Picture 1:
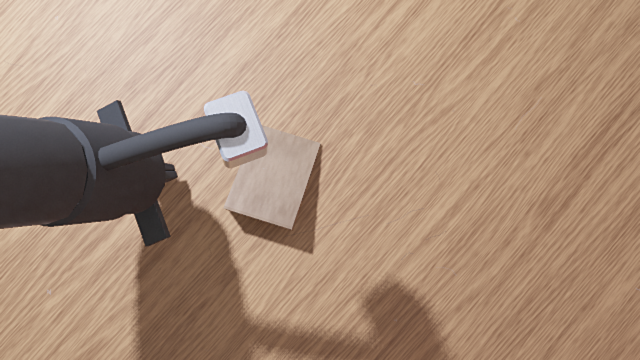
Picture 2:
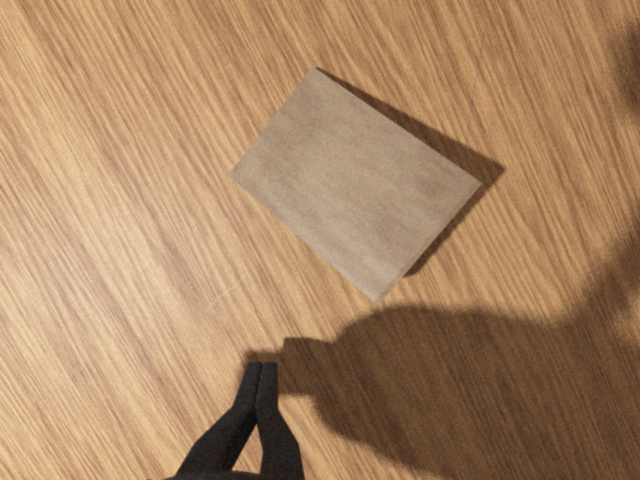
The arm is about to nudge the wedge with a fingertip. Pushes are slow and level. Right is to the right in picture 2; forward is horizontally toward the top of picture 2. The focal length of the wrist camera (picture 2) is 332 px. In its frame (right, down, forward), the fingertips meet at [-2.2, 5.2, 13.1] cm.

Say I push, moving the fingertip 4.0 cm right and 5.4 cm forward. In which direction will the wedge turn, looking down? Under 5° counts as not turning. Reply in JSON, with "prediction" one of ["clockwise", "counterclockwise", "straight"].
{"prediction": "counterclockwise"}
